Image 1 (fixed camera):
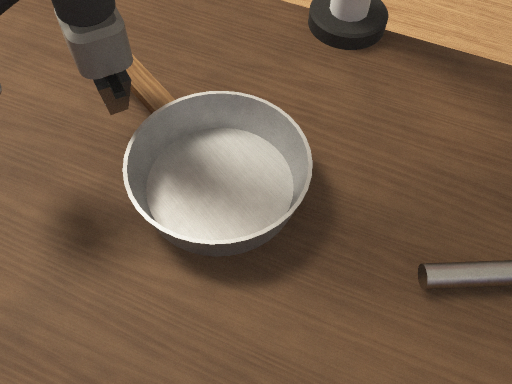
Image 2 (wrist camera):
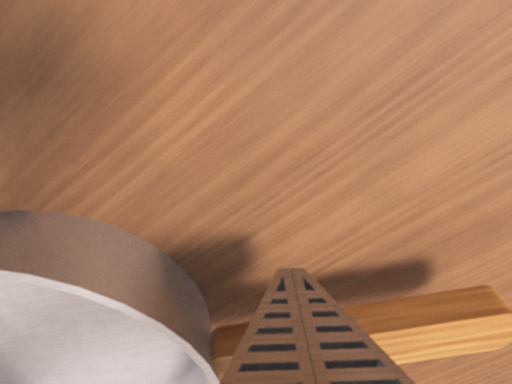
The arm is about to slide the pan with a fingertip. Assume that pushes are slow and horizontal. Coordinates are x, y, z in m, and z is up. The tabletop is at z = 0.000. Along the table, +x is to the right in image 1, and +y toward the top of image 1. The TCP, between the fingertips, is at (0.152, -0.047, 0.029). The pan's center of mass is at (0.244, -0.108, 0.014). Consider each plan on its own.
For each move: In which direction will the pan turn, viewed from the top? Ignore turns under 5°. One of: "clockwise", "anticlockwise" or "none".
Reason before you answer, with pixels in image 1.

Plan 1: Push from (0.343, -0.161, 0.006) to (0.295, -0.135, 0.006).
Center of mass: (214, 172)
Path: (327, 229) to (271, 203)
Looking along the push, its line passes 0.001 m left of the center of mass.
That leaves almost no lever to turn it.
Answer: none

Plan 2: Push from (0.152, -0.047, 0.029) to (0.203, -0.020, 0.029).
Center of mass: (214, 172)
Path: (118, 108) to (175, 89)
Looking along the push, its line passes 0.096 m left of the center of mass.
Pushing on the left turns it clockwise.
Answer: clockwise

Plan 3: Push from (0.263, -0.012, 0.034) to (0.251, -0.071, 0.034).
Center of mass: (214, 172)
Path: (237, 79) to (222, 125)
The line of the push goes through the center of mass.
That leaves almost no lever to turn it.
Answer: none

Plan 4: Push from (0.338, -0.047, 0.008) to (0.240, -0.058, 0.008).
Center of mass: (214, 172)
Path: (312, 126) to (212, 133)
Looking along the push, its line passes 0.050 m right of the center of mass.
Pushing on the right turns it counterclockwise.
Answer: anticlockwise

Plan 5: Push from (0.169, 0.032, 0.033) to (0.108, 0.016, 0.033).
Center of mass: (214, 172)
Path: (145, 48) to (81, 58)
Looking along the push, its line passes 0.154 m right of the center of mass.
Pushing on the right turns it counterclockwise.
Answer: anticlockwise

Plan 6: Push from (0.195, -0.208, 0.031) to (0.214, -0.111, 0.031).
Center of mass: (214, 172)
Path: (142, 265) to (178, 163)
Looking along the push, its line passes 0.029 m left of the center of mass.
Pushing on the left turns it clockwise.
Answer: clockwise
